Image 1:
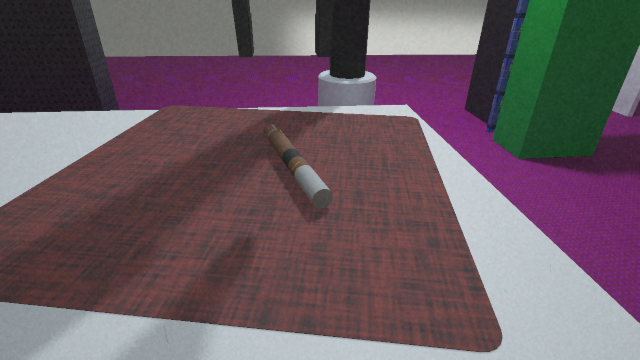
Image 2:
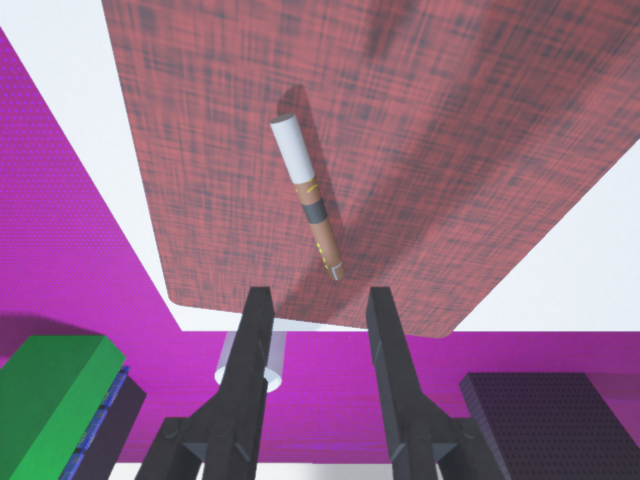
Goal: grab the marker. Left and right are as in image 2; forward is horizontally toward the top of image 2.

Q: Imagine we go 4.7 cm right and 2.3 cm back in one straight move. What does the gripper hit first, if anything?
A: Nothing
